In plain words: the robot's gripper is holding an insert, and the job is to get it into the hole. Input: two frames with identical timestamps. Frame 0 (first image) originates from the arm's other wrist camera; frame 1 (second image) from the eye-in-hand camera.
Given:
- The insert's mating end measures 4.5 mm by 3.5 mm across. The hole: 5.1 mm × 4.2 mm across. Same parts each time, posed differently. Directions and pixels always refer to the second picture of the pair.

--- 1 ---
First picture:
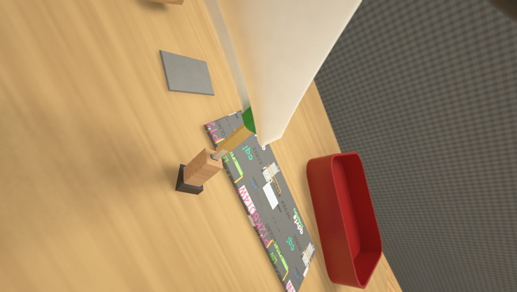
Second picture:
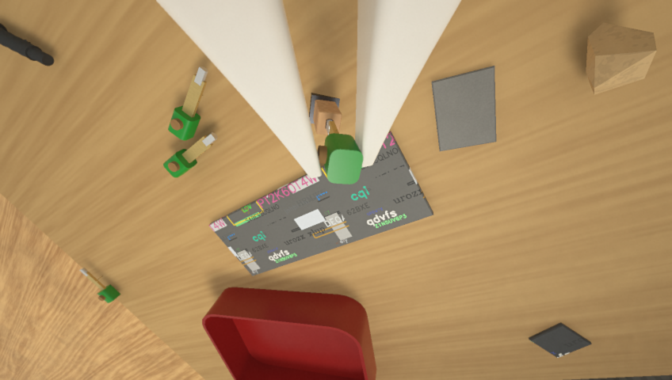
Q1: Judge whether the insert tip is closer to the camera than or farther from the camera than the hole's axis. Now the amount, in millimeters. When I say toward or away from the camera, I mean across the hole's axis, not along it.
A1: 0.0 mm

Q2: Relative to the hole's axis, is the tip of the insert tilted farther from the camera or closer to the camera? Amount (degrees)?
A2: 0 degrees

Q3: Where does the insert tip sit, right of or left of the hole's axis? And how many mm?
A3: 0.0 mm

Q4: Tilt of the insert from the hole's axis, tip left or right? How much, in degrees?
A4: 0 degrees
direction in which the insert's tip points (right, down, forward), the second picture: [-0.13, -0.54, 0.83]

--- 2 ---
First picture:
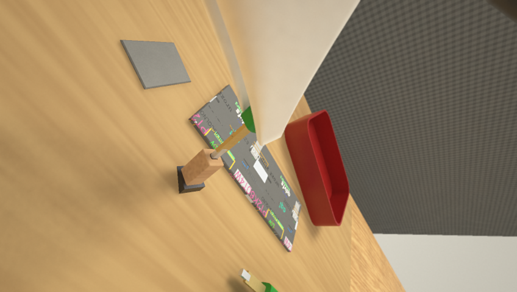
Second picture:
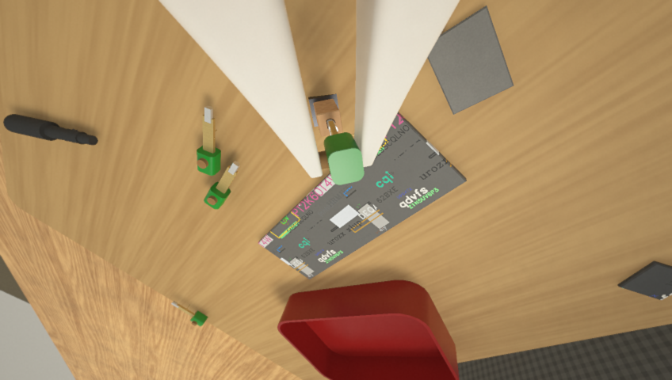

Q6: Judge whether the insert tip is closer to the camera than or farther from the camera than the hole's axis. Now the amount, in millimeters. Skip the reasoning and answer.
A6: 0.0 mm

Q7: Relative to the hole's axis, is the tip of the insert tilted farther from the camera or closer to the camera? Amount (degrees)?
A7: 0 degrees

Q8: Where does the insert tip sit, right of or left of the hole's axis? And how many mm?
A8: 0.0 mm

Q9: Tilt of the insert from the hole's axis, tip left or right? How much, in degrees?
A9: 0 degrees
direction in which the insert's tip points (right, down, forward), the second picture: [-0.13, -0.54, 0.83]

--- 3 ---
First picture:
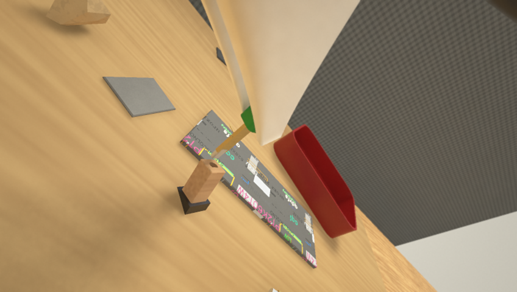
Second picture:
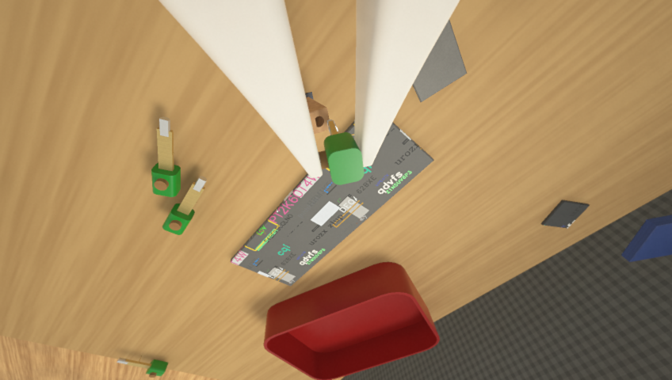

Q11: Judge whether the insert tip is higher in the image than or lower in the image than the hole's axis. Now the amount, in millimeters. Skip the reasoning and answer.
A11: lower, 1.0 mm

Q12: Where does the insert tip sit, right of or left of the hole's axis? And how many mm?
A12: right, 4.5 mm

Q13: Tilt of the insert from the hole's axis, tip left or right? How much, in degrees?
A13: right, 19 degrees
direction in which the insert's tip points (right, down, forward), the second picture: [-0.13, -0.54, 0.83]

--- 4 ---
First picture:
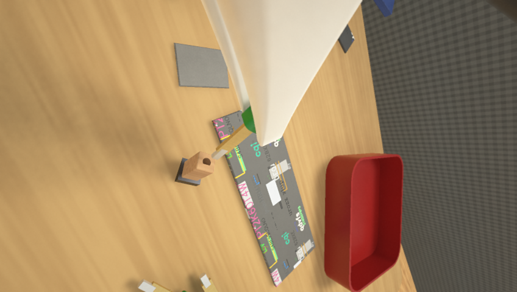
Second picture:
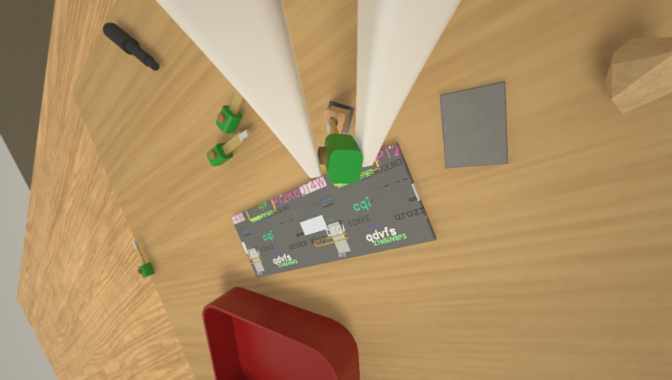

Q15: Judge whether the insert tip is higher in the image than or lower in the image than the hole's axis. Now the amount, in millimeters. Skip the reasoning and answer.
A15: higher, 0.2 mm

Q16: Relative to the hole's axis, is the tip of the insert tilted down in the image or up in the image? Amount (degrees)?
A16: up, 11 degrees

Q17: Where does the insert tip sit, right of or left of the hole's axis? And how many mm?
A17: 0.0 mm

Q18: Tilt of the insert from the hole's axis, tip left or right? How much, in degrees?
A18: left, 17 degrees
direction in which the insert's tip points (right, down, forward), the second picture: [-0.13, -0.54, 0.83]

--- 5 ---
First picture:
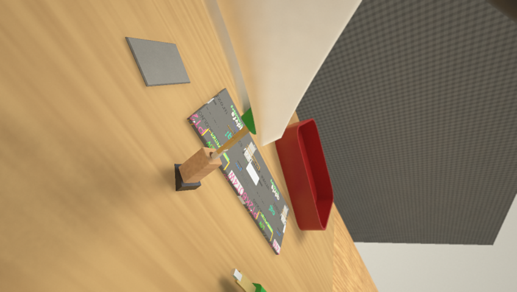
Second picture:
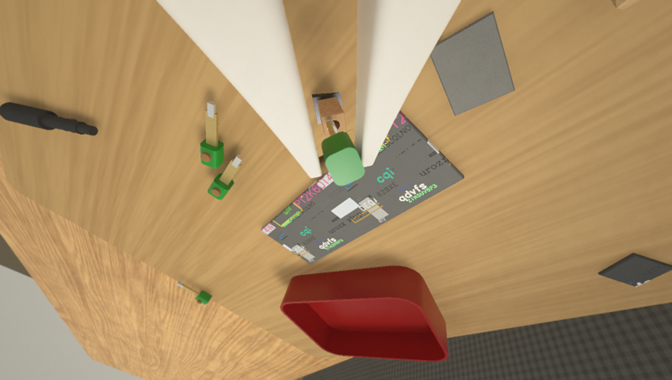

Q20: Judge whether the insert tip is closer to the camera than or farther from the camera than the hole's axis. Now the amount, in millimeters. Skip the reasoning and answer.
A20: closer, 2.3 mm

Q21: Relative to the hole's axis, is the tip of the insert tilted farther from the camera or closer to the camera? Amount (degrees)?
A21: farther, 5 degrees

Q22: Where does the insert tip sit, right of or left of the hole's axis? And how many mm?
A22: left, 2.1 mm
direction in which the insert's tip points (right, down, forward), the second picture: [-0.13, -0.54, 0.83]
